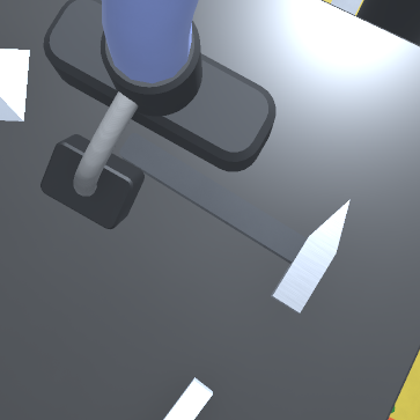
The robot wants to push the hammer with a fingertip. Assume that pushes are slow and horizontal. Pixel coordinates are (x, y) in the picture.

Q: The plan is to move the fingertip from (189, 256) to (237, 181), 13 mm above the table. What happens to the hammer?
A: It slides, and turns clockwise by about 25° (seen from above).
